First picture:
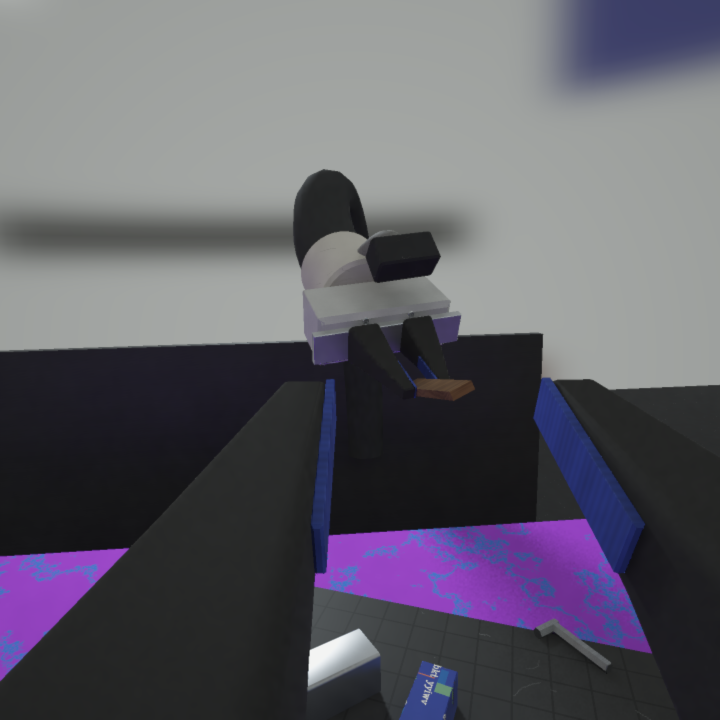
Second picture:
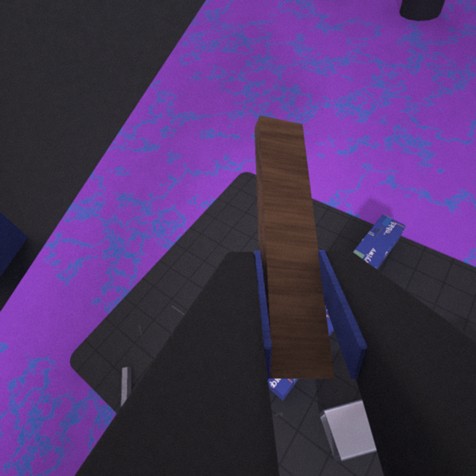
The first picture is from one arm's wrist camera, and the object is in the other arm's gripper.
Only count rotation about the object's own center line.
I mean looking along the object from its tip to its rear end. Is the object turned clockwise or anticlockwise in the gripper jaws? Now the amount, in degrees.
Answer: Anticlockwise, 15.5 degrees
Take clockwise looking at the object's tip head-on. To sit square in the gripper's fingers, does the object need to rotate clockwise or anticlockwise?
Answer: Clockwise
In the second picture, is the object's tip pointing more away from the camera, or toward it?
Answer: Away
